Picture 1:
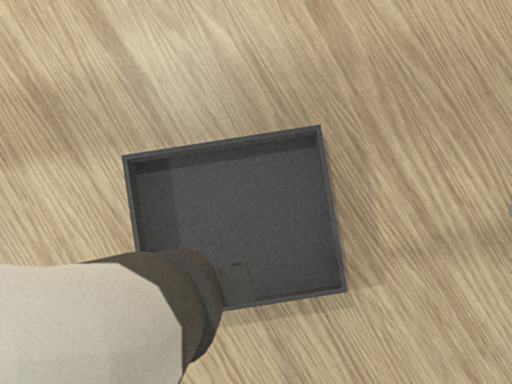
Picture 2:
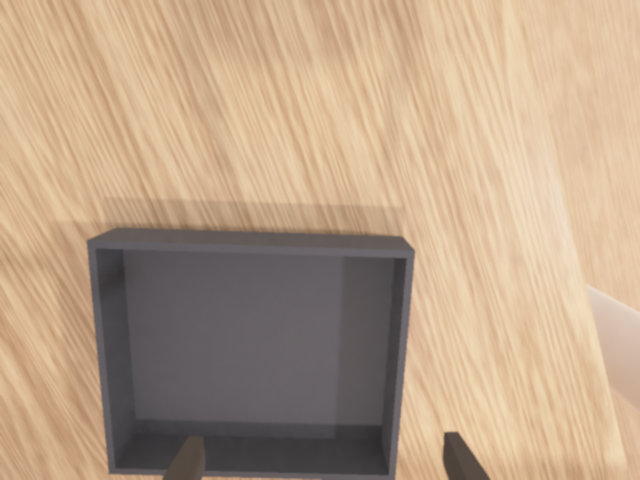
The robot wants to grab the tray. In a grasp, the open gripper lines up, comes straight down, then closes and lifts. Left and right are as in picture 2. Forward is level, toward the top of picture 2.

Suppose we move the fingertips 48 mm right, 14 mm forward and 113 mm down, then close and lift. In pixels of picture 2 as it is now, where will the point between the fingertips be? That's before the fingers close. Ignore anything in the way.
[409, 278]

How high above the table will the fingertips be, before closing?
19 mm

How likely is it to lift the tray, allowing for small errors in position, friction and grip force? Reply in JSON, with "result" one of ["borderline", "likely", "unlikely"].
{"result": "likely"}
